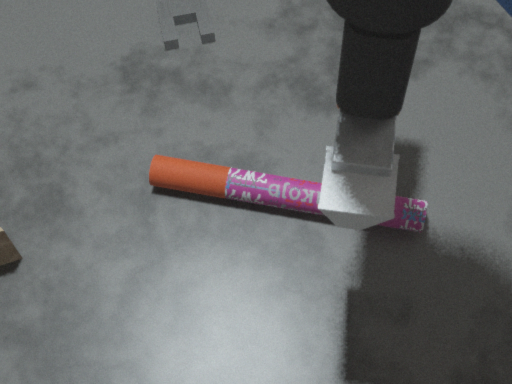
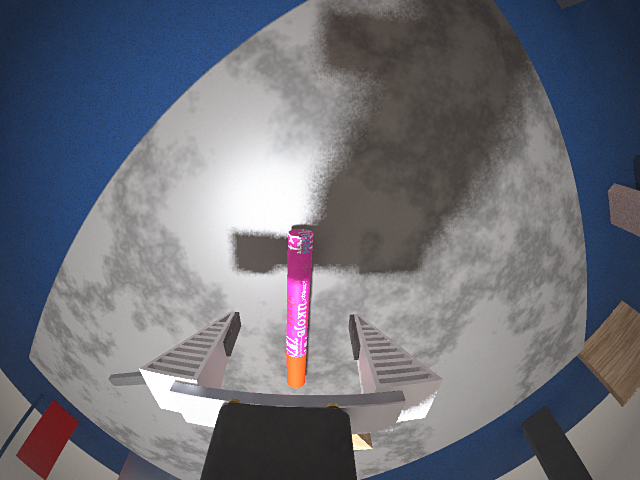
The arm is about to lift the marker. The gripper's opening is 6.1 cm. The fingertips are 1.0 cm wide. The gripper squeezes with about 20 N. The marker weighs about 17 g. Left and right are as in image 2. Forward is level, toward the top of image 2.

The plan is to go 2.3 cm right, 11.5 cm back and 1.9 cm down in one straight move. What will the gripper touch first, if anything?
Nothing
